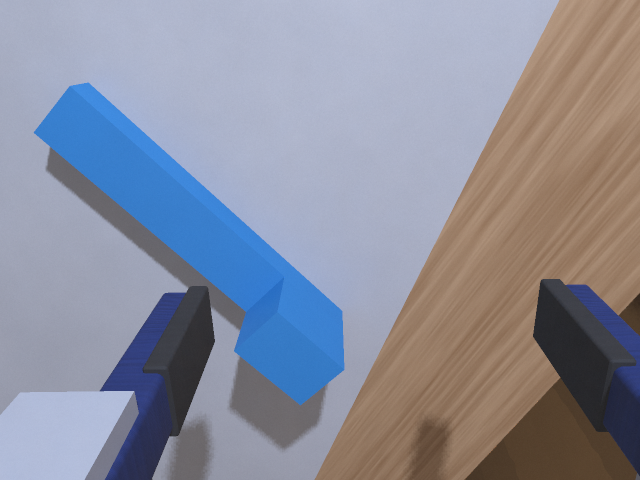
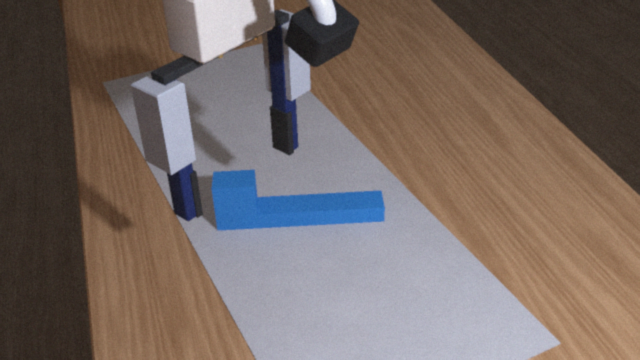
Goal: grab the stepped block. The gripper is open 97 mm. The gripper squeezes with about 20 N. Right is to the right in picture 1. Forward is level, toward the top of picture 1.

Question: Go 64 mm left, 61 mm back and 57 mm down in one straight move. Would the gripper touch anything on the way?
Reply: Yes
